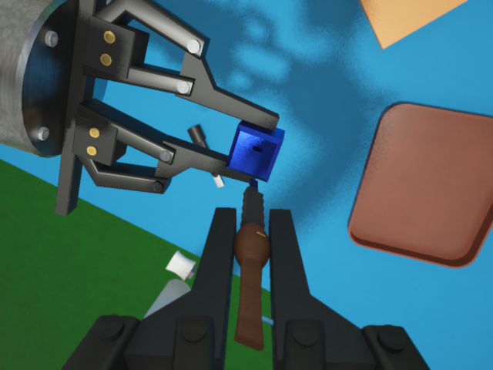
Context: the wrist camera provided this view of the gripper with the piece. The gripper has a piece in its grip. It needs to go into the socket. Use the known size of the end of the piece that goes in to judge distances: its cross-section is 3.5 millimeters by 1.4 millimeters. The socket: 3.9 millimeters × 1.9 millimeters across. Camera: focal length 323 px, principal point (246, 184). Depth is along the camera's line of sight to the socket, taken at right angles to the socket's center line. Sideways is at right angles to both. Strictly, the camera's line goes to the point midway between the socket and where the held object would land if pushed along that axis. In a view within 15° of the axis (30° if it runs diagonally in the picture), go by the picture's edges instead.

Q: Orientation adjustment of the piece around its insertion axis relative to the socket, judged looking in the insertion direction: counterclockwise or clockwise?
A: counterclockwise

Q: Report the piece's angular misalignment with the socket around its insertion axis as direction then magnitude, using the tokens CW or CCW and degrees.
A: CW 11

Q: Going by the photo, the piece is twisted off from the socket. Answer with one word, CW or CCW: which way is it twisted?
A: CW

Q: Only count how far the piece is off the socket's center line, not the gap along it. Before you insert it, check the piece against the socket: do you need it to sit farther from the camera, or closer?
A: Closer

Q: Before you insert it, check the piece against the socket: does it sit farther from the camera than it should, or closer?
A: Farther

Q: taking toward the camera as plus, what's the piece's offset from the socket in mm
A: -11.1 mm

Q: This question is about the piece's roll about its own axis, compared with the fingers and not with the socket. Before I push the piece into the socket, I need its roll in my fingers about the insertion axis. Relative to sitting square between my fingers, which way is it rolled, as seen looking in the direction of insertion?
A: Clockwise

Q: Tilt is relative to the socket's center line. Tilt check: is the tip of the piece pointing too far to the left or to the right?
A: left

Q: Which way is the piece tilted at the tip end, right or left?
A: Left
